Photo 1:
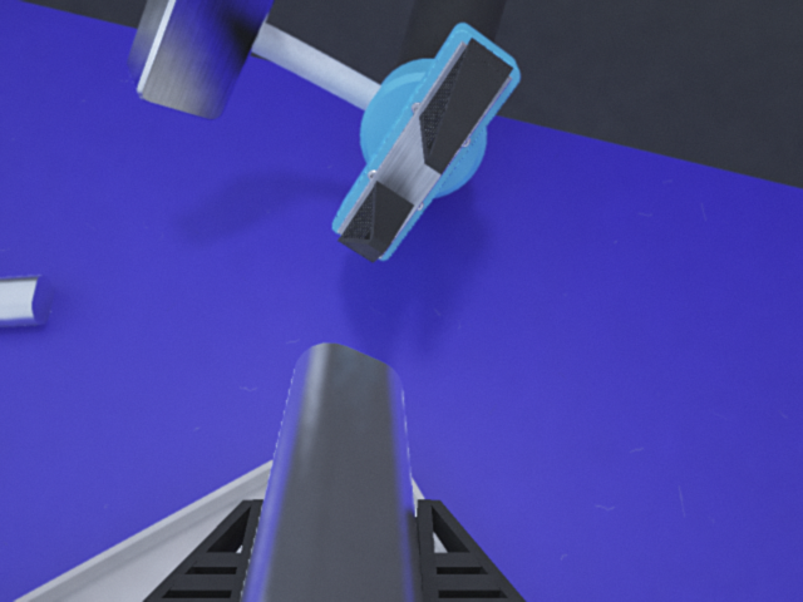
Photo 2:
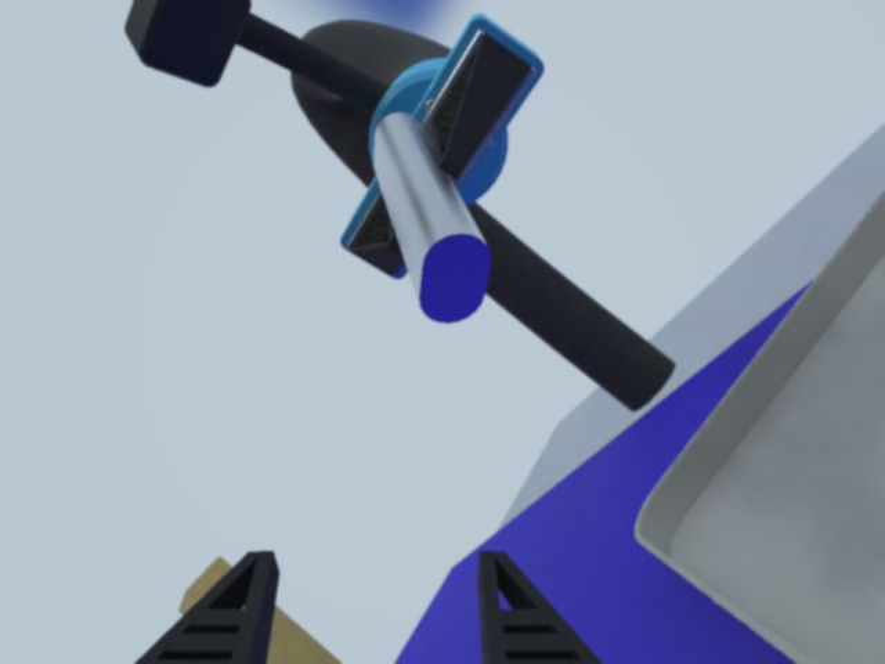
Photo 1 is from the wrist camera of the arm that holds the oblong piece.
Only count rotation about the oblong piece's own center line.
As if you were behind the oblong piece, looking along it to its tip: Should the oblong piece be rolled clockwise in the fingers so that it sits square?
no
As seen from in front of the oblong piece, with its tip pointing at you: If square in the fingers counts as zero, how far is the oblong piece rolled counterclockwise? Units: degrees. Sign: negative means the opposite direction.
+27
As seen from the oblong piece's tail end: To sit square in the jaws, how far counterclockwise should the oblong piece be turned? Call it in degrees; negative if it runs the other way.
+27
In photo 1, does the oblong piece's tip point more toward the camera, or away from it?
away
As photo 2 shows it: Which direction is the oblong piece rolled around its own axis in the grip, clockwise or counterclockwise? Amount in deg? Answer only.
27° counterclockwise
